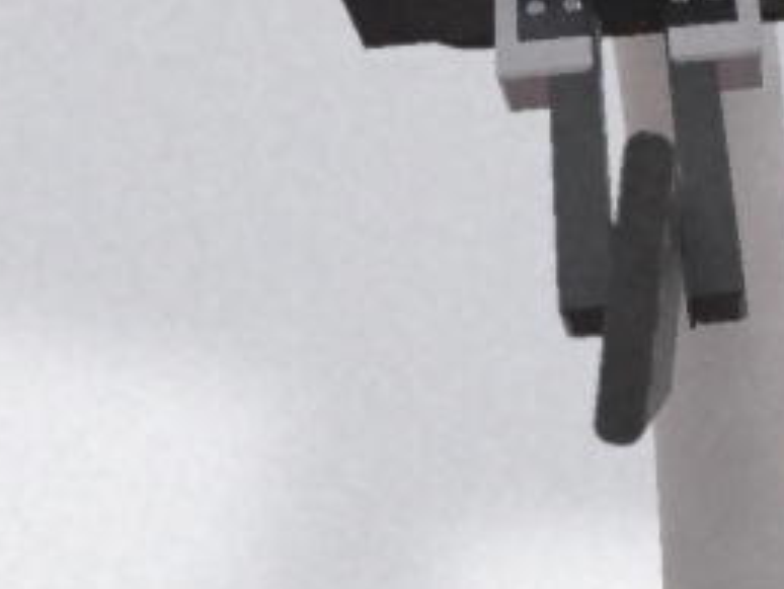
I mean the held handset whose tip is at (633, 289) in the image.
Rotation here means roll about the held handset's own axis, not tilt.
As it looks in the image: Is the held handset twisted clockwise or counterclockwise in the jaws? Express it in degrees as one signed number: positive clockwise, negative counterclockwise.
+13
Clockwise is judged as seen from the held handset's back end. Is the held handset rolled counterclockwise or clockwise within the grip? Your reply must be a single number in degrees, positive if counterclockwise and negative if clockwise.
+13
